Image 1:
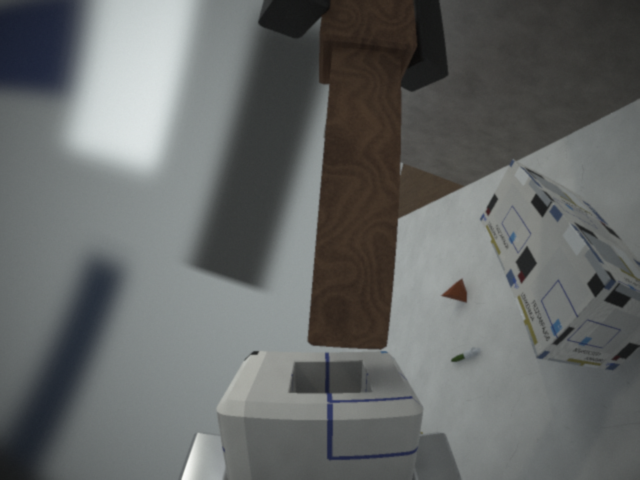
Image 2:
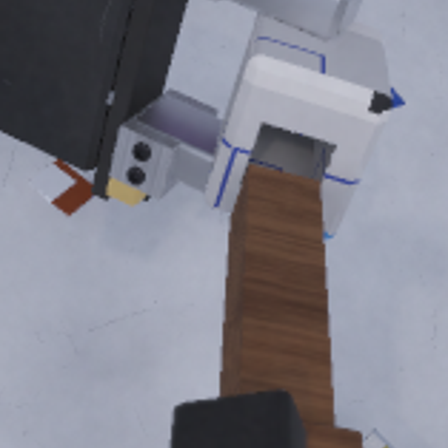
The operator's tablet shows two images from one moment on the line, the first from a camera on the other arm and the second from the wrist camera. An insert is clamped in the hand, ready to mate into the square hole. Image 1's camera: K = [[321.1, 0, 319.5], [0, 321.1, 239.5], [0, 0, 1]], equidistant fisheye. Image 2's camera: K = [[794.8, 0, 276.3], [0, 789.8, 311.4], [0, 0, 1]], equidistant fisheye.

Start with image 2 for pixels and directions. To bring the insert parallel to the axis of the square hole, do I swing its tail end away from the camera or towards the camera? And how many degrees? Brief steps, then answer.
If it were straight, the insert would be seen about 34° from end-on
It's seen about 39° from end-on
Its tail end leans 39 - 34 = 5° away from the camera, so its tip points towards the camera
=> towards, 5°
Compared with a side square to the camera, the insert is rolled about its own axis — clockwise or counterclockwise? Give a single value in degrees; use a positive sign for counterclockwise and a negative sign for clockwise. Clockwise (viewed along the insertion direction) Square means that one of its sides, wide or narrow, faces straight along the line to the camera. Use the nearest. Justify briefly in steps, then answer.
Across its tip, its midline runs from (243, 189) to (304, 203)
Square to the camera, that would run from (242, 196) to (305, 196)
So it's rolled about 17° clockwise
=> -17
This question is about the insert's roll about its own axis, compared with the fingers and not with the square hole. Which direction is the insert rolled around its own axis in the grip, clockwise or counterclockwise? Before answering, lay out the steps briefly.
Across its tip, its midline runs from (243, 189) to (304, 203)
Square in the fingers, that would run from (243, 202) to (305, 191)
So it's rolled about 31° clockwise
=> clockwise
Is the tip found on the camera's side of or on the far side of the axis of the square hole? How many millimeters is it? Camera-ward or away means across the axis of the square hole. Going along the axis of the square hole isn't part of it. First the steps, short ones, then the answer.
Image 2: tip at (274, 196), square hole at (287, 165)
Image 1: tip at (343, 339), square hole at (329, 375)
Let g be the gap along the axis, d the offset away from image 2's camera, and s the offset to the right in image 2
s ≈ -2.2 mm
In image 2 it looks 7.1 mm out along the axis: 0.52 g + 0.86 d + 0.01 s = 7.1
In image 1 it looks 7.9 mm out along the axis: 0.9 g + 0.11 d + 0.42 s = 7.9
Solving: g = 9.5 mm, d = 2.5 mm
=> far side, 2.5 mm
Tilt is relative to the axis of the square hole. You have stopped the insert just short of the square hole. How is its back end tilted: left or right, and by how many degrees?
Right, 4°
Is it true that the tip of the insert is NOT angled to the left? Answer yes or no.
no
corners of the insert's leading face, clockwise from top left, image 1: (313, 330), (369, 334), (380, 349), (311, 345)
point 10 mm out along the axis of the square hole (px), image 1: (330, 335)
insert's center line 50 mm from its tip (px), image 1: (360, 120)
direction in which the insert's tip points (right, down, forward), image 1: [-0.08, 0.99, -0.06]
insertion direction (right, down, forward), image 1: [0.00, 1.00, 0.02]
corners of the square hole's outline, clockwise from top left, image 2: (261, 122), (336, 145), (311, 205), (240, 185)
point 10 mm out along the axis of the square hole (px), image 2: (285, 189)
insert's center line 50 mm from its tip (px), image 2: (273, 378)
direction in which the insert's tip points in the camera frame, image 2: [0.00, -0.74, 0.67]
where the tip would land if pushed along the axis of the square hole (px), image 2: (276, 174)
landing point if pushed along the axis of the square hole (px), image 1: (343, 378)
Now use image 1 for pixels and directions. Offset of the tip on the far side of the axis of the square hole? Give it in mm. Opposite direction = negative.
-1.4
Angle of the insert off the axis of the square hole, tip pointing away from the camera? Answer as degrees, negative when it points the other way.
-5
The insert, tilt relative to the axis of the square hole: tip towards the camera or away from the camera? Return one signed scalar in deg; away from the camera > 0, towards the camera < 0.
-5
